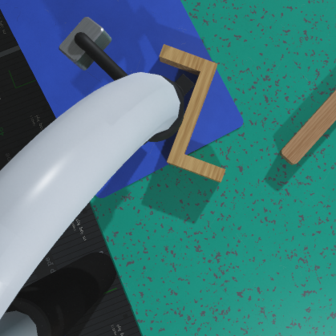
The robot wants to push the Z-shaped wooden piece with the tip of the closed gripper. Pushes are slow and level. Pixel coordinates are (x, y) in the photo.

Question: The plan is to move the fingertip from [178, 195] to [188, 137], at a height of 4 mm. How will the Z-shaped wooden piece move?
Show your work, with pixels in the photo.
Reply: In the photo, it goes mostly up.
The center of mass is at [192, 114].
The push's line passes through the center of mass.
Pushing up, through the center of mass, slides it with almost no turn.
Answer: It slides along with almost no turn.
